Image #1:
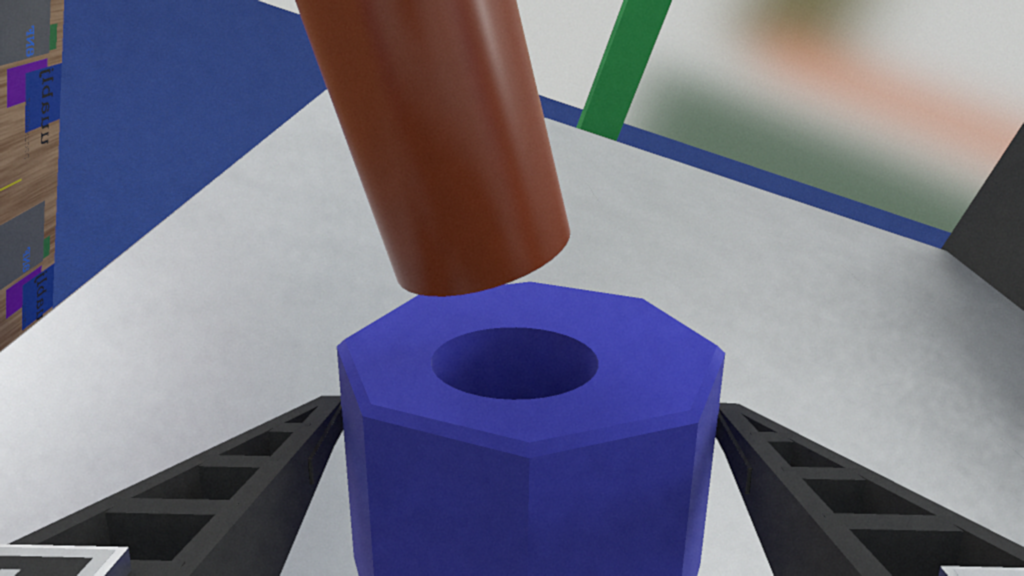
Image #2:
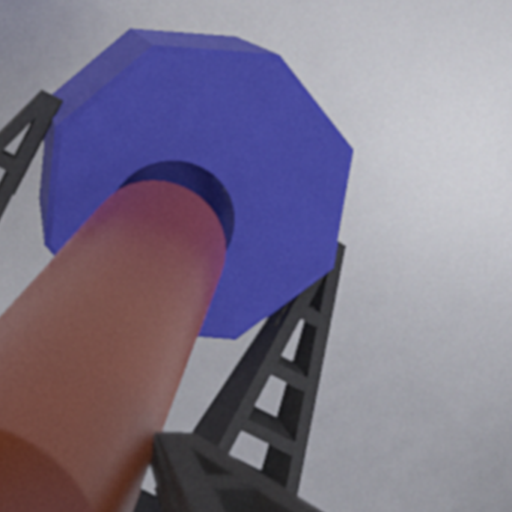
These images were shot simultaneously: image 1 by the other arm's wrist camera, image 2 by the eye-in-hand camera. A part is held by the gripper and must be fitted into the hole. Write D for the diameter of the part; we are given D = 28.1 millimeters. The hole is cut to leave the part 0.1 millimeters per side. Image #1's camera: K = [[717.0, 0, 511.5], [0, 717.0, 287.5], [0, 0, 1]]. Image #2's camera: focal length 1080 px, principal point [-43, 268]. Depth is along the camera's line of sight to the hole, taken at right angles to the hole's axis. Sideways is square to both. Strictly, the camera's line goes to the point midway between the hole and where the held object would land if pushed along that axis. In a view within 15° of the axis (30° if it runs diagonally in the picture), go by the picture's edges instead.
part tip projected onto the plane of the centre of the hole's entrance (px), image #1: [483, 366]
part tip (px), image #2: [154, 248]
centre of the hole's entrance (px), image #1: [514, 359]
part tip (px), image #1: [482, 250]

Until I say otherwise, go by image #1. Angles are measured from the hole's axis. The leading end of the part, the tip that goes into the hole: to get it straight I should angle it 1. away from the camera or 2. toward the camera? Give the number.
2
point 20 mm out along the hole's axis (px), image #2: [184, 248]
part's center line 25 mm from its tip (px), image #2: [132, 285]
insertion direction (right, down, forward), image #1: [-0.01, 0.94, 0.34]

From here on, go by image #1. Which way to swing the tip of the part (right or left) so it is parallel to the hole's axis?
left

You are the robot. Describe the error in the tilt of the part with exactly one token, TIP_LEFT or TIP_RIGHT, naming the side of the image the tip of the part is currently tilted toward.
TIP_RIGHT
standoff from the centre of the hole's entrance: 20.0 mm
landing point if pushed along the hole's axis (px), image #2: [143, 224]
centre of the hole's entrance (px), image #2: [170, 223]

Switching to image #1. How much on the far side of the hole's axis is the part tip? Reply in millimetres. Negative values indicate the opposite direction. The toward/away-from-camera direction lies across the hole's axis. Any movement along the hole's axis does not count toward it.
-2.6
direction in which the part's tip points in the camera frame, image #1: [0.25, 0.86, 0.44]
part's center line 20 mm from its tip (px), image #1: [445, 127]
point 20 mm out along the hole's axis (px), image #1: [515, 245]
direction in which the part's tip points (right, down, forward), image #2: [0.33, -0.28, 0.90]
